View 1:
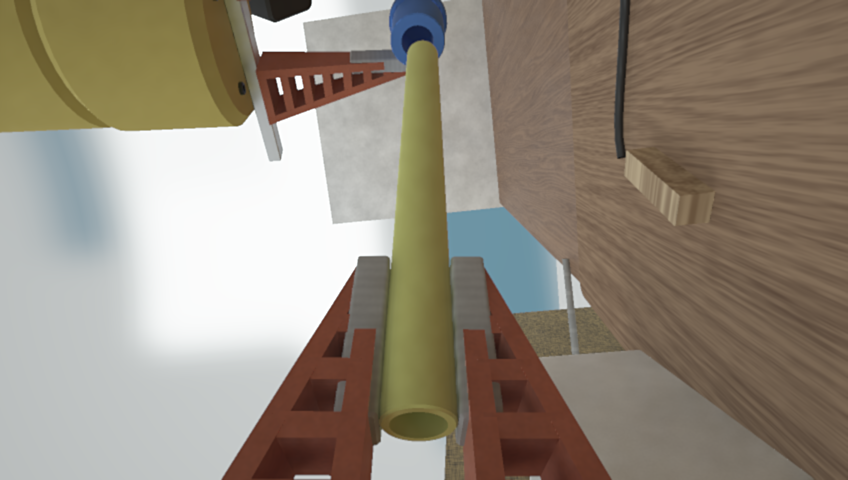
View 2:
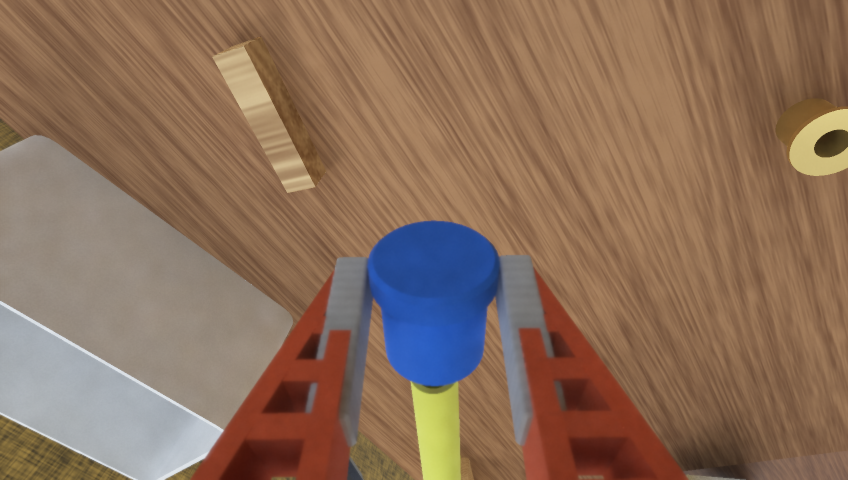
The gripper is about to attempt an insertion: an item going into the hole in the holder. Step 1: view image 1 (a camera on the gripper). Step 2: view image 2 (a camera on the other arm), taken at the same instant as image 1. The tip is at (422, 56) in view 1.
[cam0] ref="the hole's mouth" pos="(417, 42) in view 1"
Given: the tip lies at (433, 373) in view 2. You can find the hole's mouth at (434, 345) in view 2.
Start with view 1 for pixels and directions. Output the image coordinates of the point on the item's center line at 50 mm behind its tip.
(421, 128)

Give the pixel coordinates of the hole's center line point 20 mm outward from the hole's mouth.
(417, 66)

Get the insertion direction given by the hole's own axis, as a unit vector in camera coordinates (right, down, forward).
[-0.01, -0.71, 0.71]

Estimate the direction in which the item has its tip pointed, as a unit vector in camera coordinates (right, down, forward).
[0.00, -0.68, 0.73]

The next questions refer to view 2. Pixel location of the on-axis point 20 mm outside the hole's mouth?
(435, 401)

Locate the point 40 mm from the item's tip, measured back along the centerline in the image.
(440, 462)

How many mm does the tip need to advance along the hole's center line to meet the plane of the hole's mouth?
12 mm

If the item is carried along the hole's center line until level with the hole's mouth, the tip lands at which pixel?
(433, 338)

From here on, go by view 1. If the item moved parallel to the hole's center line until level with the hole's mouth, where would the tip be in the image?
(422, 43)

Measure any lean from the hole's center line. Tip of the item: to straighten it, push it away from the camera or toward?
Toward

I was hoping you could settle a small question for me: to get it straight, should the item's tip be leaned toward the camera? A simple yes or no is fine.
Yes

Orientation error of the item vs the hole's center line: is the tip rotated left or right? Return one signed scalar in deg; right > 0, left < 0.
0

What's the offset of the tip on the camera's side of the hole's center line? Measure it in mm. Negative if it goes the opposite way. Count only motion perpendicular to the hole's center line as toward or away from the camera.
0

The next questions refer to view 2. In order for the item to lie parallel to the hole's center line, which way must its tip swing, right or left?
right

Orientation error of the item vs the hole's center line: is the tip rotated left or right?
left
